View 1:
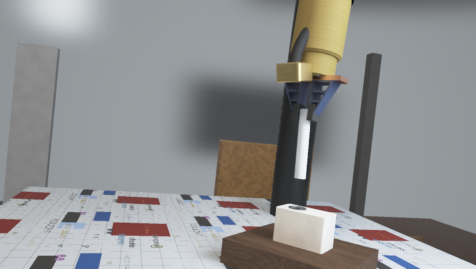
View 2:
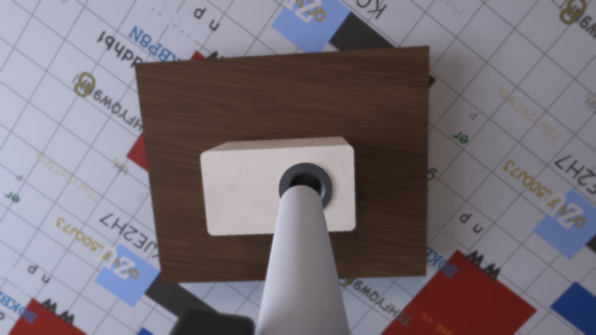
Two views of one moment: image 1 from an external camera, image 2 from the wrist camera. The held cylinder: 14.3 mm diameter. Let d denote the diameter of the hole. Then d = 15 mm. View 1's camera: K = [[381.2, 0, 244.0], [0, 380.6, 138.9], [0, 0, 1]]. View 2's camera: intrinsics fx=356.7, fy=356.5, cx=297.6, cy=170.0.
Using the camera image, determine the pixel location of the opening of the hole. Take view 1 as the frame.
(297, 207)

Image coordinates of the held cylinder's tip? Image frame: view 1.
(299, 178)

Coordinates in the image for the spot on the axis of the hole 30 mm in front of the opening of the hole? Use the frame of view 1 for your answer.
(299, 184)

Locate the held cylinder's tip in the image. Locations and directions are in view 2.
(300, 205)

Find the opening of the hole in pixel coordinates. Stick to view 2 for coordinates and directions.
(305, 189)

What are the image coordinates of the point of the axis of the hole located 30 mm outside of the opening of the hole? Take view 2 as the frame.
(303, 208)

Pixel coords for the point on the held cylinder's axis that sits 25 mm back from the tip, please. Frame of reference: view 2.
(301, 233)

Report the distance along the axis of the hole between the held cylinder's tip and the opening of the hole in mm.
39.0 mm

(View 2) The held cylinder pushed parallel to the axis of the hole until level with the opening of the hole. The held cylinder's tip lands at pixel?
(303, 181)

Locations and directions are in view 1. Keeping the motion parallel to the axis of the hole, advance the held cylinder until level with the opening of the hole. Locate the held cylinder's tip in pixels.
(296, 208)

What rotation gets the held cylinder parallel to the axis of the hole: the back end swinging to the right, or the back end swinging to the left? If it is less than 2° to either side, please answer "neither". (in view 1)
neither

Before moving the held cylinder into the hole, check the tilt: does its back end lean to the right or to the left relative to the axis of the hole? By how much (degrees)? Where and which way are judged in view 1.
left, 1.4°

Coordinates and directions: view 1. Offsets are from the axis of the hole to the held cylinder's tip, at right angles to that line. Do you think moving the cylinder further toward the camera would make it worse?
Yes

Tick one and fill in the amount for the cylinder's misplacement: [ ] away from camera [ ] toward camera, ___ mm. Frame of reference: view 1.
Toward camera, 3.6 mm

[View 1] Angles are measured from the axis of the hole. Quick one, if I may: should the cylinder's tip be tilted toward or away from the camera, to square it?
Away

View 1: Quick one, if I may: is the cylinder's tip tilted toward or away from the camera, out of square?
Toward
